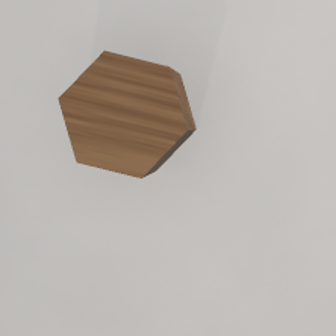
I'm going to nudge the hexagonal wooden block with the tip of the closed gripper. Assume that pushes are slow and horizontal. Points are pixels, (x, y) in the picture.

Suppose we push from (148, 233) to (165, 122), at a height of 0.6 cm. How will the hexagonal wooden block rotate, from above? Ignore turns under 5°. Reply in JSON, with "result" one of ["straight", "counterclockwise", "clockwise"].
{"result": "counterclockwise"}
